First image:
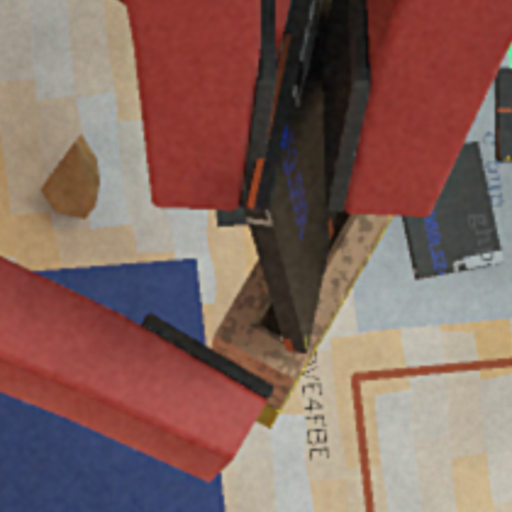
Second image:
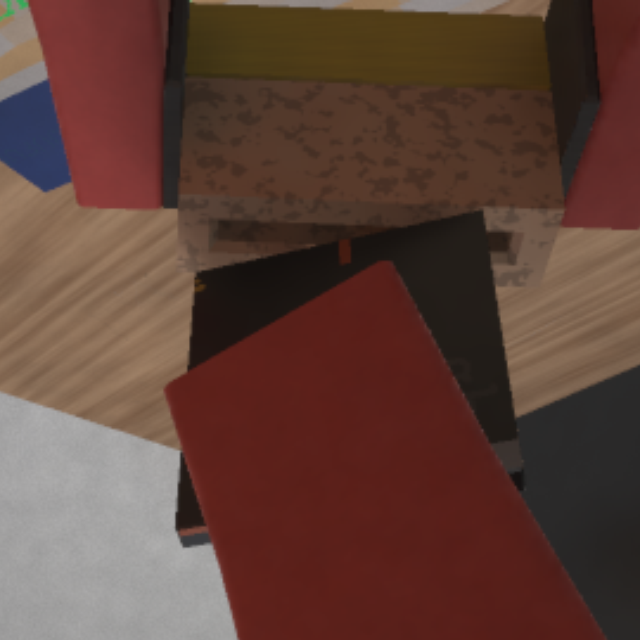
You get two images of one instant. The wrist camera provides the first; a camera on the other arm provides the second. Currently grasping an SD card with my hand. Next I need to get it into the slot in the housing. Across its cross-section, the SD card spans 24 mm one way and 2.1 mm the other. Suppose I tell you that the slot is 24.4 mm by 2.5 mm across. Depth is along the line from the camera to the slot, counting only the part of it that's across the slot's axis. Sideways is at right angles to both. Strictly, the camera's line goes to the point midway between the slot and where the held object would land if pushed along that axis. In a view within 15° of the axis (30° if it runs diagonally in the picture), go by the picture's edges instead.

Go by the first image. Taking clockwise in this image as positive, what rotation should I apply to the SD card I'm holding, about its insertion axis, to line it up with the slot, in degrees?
+17.9°
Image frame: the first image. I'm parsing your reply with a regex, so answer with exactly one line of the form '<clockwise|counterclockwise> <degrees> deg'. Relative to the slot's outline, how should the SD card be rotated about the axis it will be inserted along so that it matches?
clockwise 17.9 deg
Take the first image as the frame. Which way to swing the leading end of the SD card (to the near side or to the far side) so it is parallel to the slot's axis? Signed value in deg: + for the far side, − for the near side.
1.1
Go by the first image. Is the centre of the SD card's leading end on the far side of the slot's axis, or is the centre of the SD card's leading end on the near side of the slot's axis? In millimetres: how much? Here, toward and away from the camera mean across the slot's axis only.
Near side, 2.1 mm
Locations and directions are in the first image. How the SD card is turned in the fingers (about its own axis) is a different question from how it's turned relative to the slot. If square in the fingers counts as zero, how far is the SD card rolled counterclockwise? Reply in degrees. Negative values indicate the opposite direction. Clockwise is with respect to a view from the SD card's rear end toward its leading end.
-10.6
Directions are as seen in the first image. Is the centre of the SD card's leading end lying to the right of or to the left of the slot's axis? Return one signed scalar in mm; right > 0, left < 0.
-0.3
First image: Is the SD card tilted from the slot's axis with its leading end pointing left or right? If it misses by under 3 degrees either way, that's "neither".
Right
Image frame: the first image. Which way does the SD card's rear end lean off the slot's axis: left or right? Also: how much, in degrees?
Left, 13.6 degrees
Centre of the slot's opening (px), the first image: (328, 227)
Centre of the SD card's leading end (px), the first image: (320, 242)
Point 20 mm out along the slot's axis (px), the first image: (359, 150)
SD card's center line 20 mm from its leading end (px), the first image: (300, 146)
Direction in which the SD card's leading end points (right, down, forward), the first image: [0.22, 0.22, 0.95]
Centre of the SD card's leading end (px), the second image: (338, 250)
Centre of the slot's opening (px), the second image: (364, 242)
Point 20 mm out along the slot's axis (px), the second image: (368, 435)
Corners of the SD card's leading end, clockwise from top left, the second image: (195, 270), (482, 208), (486, 230), (202, 291)
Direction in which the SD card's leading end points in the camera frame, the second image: [0.07, -0.71, 0.70]
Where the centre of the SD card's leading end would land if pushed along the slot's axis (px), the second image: (338, 241)
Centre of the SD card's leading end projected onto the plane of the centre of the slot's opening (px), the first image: (319, 245)
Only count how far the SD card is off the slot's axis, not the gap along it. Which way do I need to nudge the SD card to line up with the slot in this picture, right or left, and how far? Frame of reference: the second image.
Right, 2.1 mm
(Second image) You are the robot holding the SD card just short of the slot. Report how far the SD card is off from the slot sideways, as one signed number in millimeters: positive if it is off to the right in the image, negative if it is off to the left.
-2.1 mm
